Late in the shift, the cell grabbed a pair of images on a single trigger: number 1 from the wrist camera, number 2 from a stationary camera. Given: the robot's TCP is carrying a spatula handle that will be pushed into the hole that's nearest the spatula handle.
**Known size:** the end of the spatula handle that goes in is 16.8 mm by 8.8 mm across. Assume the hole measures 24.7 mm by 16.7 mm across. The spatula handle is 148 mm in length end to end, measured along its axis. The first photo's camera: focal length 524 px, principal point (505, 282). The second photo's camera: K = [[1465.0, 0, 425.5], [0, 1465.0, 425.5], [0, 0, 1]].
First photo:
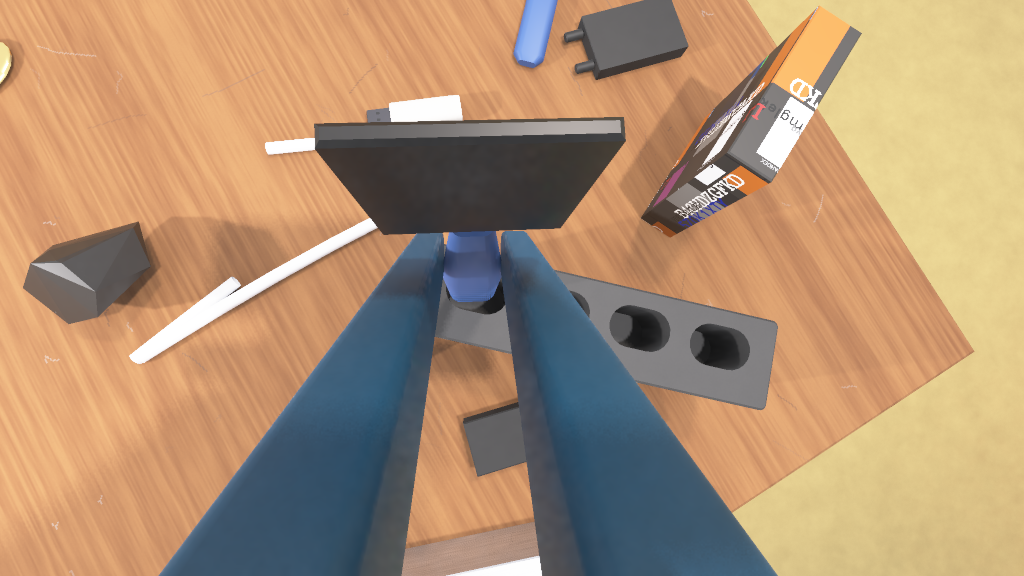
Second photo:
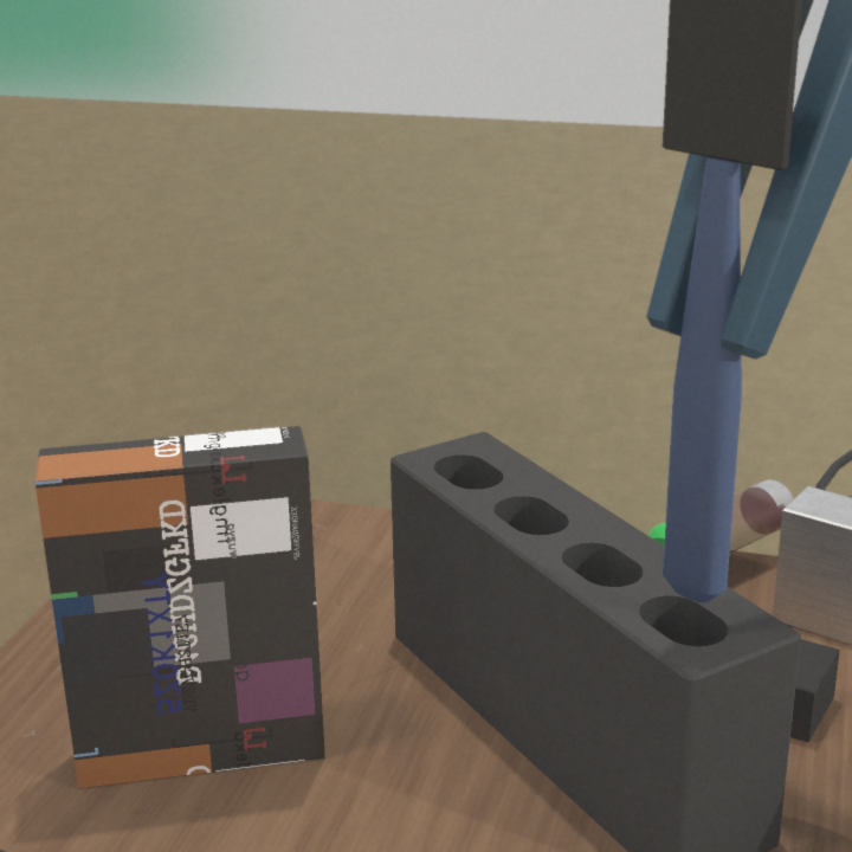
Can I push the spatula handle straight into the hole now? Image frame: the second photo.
Not yet. Roll the spatula handle 15.6° clockwise, as seen from its upper end. Then push it straight in.
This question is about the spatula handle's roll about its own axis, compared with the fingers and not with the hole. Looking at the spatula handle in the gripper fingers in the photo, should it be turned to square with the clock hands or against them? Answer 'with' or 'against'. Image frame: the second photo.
with
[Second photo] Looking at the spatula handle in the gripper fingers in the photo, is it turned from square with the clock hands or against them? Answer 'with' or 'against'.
against
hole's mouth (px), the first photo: (477, 290)
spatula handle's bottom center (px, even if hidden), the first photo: (472, 290)
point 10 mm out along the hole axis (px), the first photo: (477, 288)
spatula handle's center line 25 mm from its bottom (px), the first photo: (472, 283)
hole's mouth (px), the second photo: (683, 620)
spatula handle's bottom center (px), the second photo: (693, 593)
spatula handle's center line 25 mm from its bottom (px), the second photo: (699, 503)
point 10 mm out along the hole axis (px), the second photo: (685, 585)
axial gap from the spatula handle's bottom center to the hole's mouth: 0.8 cm
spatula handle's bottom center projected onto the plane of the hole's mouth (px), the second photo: (691, 621)
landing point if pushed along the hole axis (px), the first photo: (472, 293)
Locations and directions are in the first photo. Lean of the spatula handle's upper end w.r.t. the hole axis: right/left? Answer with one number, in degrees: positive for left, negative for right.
0.0
